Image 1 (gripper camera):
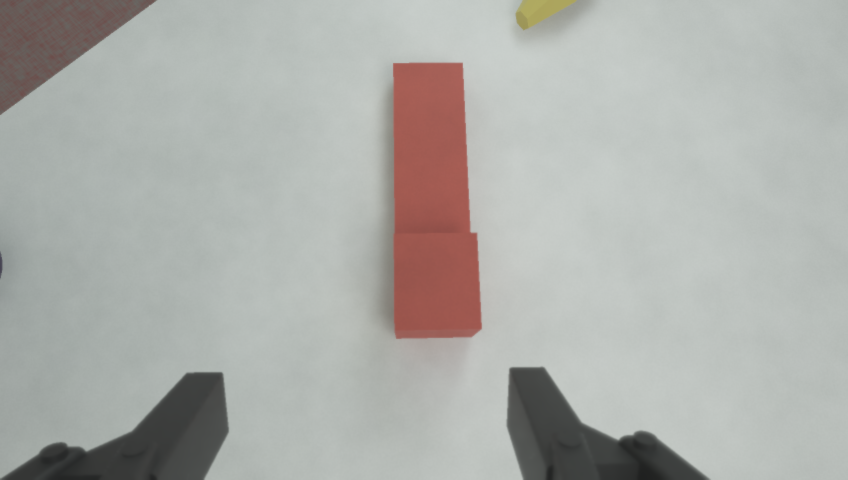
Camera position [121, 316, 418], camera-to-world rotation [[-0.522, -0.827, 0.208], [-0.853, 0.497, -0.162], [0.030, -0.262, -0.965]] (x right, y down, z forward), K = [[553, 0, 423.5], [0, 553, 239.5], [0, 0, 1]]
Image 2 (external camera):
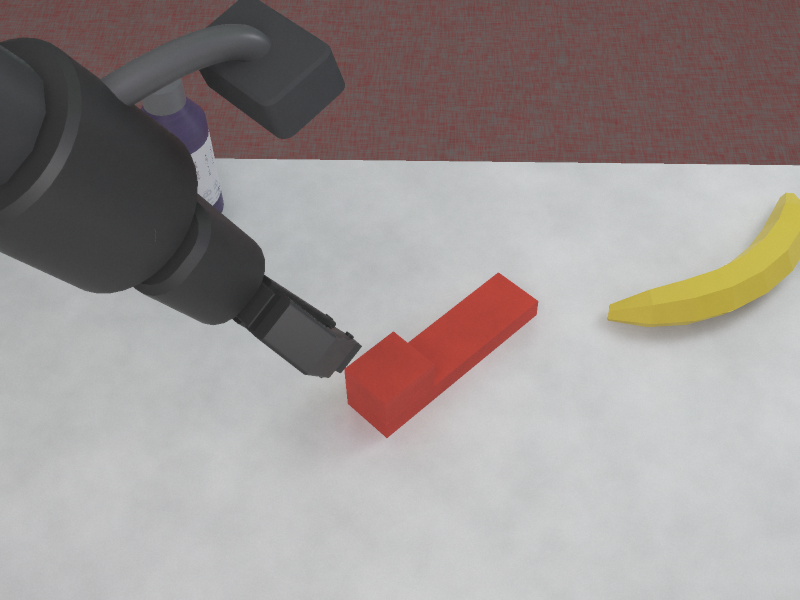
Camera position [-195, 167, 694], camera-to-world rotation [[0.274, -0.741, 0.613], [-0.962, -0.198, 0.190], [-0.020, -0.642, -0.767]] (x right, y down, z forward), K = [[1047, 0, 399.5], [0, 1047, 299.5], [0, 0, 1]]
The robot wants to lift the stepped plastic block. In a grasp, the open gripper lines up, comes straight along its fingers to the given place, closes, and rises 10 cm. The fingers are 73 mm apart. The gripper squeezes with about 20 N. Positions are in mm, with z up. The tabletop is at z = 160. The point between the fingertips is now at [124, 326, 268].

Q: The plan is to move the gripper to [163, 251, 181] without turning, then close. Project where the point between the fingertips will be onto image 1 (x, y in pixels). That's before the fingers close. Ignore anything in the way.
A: [483, 230]

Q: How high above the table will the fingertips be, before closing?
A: 21 mm

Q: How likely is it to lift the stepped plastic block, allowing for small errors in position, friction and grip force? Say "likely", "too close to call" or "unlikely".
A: unlikely

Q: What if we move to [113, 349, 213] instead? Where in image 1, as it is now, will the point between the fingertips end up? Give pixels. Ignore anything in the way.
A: [335, 463]

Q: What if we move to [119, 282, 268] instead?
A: [517, 332]

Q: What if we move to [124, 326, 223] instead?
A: [377, 398]

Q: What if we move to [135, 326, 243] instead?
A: [354, 369]

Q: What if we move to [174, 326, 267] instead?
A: [280, 244]

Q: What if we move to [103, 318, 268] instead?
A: [435, 461]

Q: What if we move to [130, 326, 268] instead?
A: [358, 382]

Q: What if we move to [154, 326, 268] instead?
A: [313, 303]
